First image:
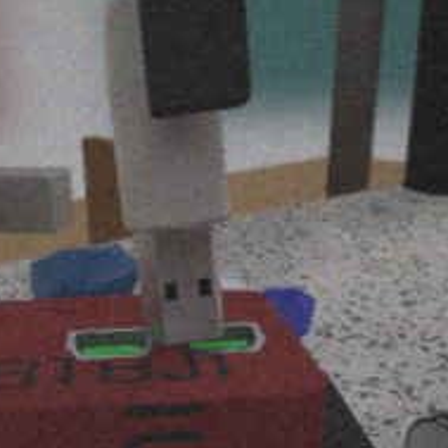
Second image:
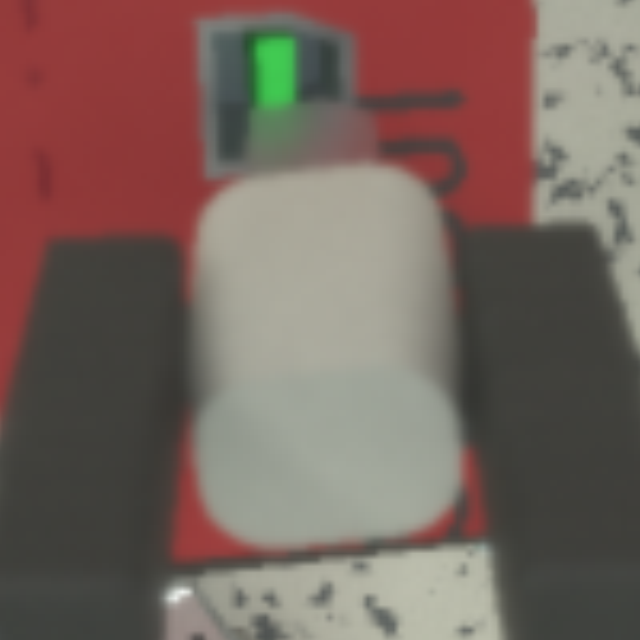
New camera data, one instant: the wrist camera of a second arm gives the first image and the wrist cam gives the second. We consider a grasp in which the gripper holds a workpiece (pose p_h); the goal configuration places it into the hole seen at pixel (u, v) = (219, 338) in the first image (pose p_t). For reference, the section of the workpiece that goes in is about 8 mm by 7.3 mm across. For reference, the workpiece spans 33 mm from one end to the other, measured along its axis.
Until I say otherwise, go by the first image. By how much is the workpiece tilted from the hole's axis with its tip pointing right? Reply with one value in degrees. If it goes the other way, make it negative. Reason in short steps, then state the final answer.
Tip at x=186, y=336
20 mm back along its center line: x=166, y=143
If it were straight, that would be at x=184, y=142
The difference has a component of 18.6 px left
At about 10.1 px/mm, that's 18.6 / 10.1 = 1.8 mm
Its back end leans asin(1.8 / 20) = 5° that way, so its tip points right
Answer: 5
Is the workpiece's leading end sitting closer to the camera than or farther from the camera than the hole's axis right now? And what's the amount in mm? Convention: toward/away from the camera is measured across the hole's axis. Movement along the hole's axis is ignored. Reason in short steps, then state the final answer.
The first image: tip at x=186, y=336, hole at x=219, y=338
The second image: tip at x=318, y=160, hole at x=278, y=94
Let g be the gap along the axis, d the offset away from the first image's camera, and s the offset to the right in the first image
s ≈ -3.6 mm
In the first image it looks 0.2 mm out along the axis: 0.94 g + 0.34 d + 0.01 s = 0.2
In the second image it looks 1.1 mm across the axis (right is positive): -0.93 d + 0.38 s = 1.1
Solving: g = 1.2 mm, d = -2.7 mm
Answer: 2.7 mm closer
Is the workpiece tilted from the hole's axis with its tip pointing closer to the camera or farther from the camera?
Closer
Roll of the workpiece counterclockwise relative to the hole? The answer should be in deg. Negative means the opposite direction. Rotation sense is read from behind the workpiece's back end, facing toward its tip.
5
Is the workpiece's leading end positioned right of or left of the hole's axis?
Left
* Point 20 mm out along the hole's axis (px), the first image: x=221, y=151
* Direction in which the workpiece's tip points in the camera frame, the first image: [0.13, 0.95, 0.28]
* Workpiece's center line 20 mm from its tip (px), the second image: x=323, y=320
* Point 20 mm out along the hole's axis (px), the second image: x=316, y=212
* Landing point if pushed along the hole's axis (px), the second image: x=316, y=153
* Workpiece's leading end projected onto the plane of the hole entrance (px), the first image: x=186, y=346
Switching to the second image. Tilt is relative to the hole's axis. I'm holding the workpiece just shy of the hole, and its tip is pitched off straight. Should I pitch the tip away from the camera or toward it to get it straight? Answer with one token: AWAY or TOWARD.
AWAY
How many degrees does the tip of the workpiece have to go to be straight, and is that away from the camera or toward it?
3°, away from the camera
